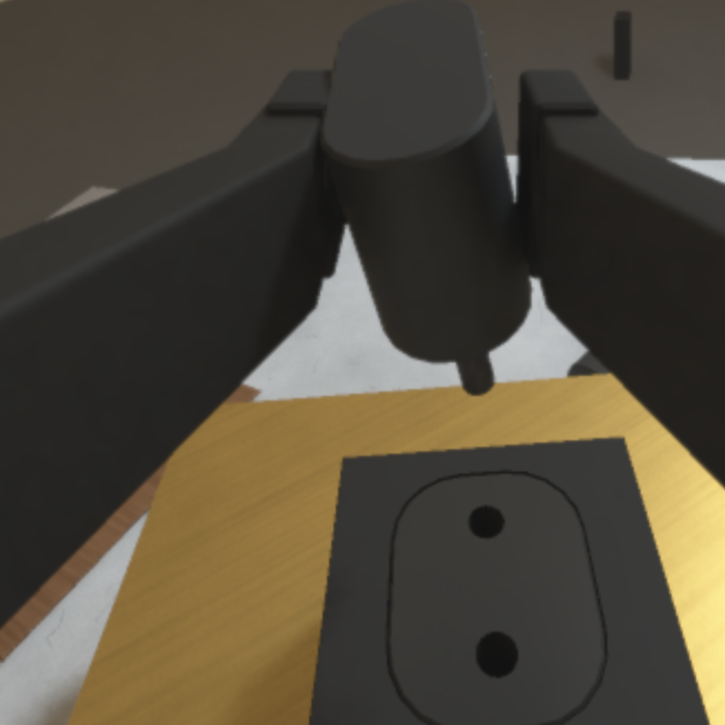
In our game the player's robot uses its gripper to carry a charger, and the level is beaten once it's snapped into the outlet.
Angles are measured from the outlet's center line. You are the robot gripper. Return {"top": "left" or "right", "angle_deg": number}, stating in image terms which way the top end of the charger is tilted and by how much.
{"top": "left", "angle_deg": 7}
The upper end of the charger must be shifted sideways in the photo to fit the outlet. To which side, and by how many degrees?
Right, 7°
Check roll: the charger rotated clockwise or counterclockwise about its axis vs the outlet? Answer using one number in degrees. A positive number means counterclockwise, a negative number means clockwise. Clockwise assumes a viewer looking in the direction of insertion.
0
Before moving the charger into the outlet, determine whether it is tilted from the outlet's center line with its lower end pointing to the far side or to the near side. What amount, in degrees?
7 deg to the far side
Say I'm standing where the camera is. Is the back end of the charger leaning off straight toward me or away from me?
Toward
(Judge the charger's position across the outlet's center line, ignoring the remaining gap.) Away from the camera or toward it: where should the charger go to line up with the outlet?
Toward it
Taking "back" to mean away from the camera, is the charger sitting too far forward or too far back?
too far back
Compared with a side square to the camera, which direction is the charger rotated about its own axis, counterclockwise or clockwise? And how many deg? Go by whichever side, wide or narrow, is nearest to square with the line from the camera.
7 deg clockwise
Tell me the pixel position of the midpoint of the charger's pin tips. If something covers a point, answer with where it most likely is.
[473, 327]
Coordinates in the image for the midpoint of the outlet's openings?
[491, 582]
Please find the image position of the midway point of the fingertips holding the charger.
[431, 148]
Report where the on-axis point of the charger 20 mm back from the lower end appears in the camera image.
[445, 217]
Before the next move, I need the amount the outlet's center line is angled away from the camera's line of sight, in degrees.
35
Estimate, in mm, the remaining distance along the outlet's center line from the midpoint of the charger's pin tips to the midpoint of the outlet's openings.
36 mm
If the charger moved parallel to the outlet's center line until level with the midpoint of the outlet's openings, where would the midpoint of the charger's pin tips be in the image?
[490, 513]
